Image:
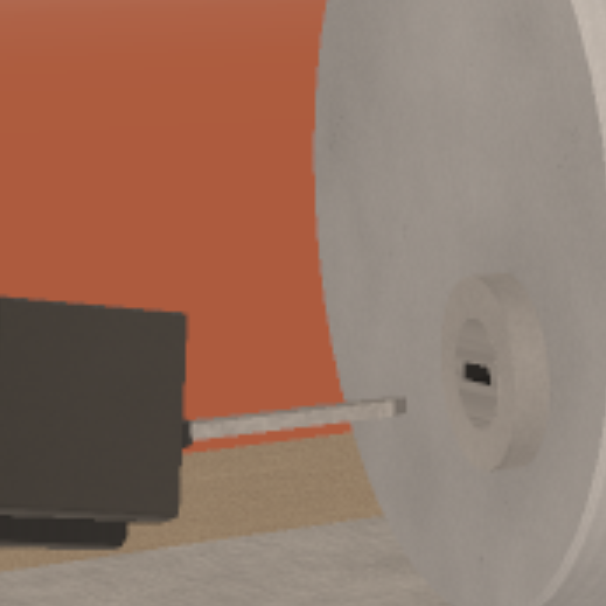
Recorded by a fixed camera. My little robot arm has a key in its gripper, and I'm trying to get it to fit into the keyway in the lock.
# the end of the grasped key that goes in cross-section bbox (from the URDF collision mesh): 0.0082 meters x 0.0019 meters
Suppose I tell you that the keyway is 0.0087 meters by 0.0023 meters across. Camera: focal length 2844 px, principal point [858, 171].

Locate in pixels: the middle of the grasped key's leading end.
[401, 404]
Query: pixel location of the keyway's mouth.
[476, 373]
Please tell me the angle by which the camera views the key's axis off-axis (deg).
64.7°
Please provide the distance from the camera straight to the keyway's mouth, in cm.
36.8 cm
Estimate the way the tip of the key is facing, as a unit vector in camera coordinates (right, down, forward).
[0.82, -0.06, 0.57]
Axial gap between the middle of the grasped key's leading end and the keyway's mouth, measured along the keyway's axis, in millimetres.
11 mm
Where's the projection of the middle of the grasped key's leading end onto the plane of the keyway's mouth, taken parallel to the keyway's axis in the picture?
[484, 395]
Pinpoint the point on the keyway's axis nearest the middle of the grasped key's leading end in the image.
[394, 382]
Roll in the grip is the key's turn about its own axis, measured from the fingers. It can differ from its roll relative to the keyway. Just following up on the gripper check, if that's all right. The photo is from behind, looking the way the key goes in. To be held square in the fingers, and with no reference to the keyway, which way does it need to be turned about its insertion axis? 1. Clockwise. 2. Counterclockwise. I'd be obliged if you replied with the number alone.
2
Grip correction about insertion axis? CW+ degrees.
-11.8°
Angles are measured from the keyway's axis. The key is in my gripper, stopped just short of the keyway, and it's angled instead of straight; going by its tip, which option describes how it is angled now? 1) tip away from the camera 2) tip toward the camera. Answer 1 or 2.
1
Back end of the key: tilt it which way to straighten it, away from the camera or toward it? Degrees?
Away from the camera, 5.3°
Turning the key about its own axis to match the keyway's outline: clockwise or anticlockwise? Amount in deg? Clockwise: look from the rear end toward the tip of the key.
clockwise, 3.3°
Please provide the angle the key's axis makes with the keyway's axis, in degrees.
5.3°
